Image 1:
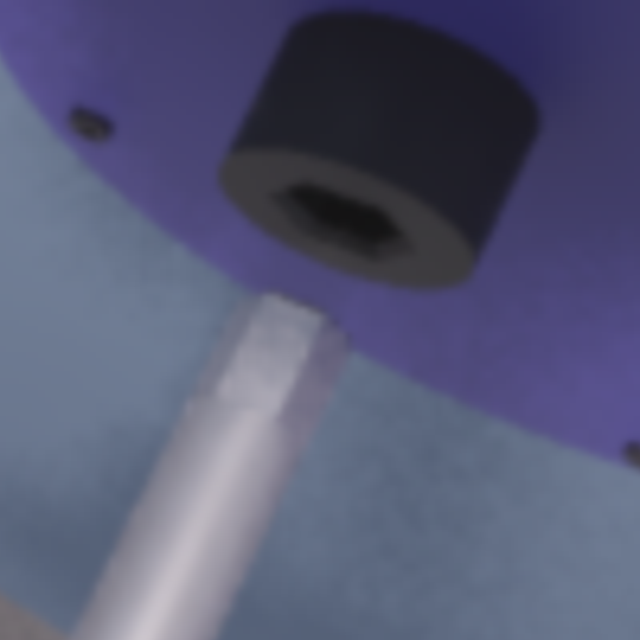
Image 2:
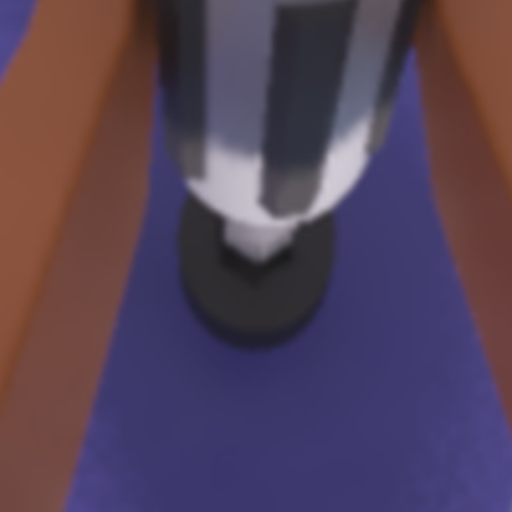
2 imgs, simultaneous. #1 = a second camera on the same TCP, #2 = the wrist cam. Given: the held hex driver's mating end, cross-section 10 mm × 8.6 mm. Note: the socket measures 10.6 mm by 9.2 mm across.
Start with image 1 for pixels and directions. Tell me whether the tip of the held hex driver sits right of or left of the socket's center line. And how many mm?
0 mm
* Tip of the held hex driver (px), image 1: [298, 316]
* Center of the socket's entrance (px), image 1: [342, 222]
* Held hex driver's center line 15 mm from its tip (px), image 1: [219, 479]
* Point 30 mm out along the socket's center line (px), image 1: [183, 547]
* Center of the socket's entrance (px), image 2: [257, 235]
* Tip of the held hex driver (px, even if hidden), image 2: [258, 219]
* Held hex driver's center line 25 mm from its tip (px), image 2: [263, 162]
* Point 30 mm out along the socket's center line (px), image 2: [264, 169]
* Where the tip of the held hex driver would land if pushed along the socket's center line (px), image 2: [256, 237]
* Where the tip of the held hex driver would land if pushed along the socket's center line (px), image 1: [344, 222]

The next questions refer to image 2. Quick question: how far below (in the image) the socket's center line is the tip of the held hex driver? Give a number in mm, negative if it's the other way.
0
